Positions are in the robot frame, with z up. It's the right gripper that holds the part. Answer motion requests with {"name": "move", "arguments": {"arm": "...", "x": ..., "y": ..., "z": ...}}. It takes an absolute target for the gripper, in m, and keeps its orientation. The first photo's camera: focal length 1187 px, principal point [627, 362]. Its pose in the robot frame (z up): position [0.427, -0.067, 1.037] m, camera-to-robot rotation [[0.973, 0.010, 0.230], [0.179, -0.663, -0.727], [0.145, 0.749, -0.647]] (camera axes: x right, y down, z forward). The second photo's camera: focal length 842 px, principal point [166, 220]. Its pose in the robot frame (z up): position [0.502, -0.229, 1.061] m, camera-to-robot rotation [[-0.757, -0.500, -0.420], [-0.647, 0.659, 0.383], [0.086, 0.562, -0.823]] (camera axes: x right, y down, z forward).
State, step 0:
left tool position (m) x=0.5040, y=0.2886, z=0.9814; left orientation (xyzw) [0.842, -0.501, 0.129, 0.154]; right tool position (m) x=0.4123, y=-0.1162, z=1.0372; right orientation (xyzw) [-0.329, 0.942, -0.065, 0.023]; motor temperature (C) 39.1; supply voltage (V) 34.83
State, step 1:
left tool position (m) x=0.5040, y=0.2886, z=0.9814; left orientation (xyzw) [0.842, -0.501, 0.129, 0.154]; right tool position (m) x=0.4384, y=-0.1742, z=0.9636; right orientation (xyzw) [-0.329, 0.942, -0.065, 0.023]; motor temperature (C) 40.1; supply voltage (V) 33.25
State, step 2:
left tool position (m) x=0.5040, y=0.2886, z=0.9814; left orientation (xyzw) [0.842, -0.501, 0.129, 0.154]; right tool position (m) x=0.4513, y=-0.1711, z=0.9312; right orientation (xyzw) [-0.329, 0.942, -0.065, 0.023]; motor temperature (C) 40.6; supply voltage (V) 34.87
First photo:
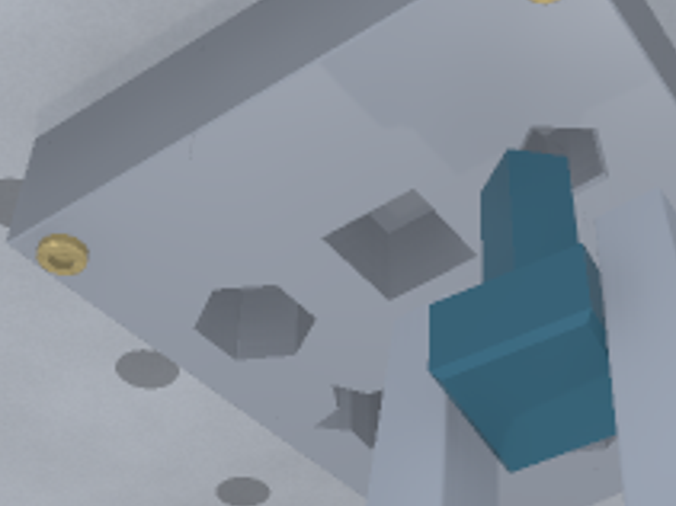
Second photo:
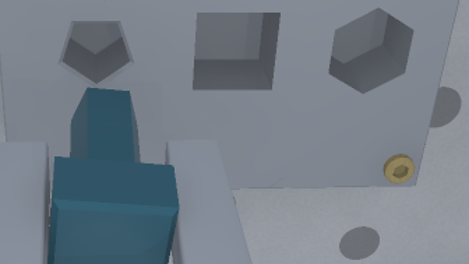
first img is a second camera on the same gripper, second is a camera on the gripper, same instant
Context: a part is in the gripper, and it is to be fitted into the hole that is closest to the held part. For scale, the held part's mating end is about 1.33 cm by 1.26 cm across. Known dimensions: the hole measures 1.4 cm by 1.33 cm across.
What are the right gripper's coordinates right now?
x=0.4513, y=-0.1711, z=0.9312
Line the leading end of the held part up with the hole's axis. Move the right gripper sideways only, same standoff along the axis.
{"name": "move", "arguments": {"arm": "right", "x": 0.4574, "y": -0.1764, "z": 0.9312}}
